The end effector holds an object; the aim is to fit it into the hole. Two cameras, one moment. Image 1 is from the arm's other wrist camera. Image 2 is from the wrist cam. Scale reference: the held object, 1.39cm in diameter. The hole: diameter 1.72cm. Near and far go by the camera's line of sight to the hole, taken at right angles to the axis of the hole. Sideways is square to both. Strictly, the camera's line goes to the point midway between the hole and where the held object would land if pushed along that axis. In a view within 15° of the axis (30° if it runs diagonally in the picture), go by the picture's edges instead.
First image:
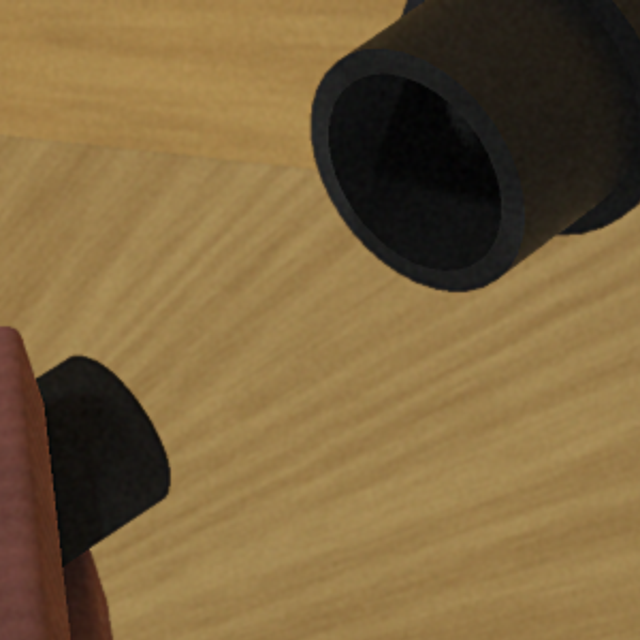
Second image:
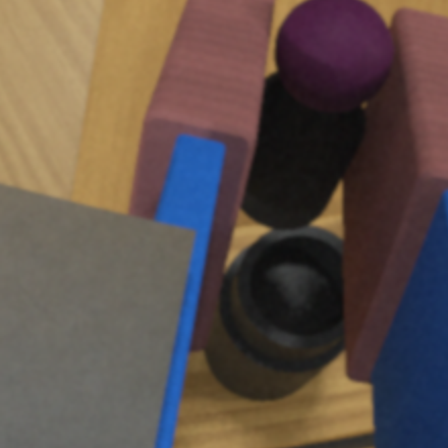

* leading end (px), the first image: (120, 425)
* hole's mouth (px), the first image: (410, 175)
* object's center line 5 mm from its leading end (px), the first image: (71, 457)
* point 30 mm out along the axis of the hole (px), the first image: (120, 383)
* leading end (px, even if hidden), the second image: (280, 184)
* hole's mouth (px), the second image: (302, 284)
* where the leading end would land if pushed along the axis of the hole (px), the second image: (255, 245)
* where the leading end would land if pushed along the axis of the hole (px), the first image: (368, 245)
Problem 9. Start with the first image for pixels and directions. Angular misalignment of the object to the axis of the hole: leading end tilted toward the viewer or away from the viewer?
toward
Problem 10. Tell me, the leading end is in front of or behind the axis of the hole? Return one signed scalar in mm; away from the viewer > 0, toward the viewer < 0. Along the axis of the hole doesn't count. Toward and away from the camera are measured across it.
+9.7
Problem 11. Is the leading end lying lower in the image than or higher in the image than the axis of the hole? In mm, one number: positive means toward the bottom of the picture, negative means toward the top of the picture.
+2.6
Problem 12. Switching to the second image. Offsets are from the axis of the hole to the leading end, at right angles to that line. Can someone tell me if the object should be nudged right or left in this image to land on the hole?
It should be nudged right.
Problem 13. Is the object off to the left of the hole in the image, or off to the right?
It's off to the left.
